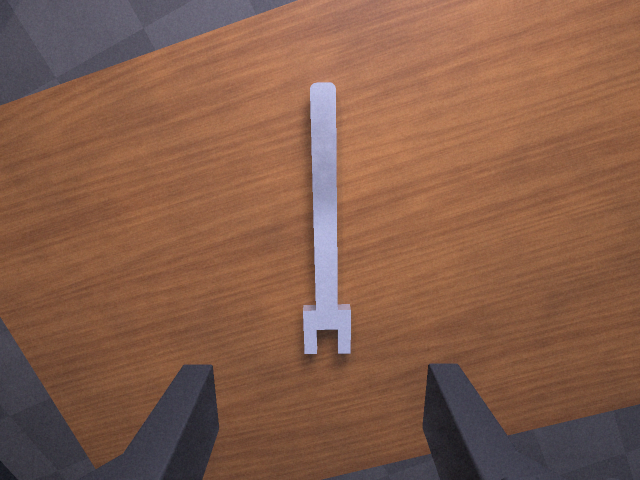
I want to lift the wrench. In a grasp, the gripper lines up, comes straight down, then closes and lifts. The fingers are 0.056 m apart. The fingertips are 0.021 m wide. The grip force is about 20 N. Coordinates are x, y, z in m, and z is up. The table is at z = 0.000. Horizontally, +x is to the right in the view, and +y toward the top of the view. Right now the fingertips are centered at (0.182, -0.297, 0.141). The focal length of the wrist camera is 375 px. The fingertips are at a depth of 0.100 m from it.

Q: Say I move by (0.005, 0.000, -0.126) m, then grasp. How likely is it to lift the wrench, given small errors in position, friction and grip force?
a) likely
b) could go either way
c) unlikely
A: c

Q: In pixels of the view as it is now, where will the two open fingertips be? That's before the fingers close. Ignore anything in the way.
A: (280, 249) and (375, 249)

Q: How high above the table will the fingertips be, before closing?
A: 0.015 m
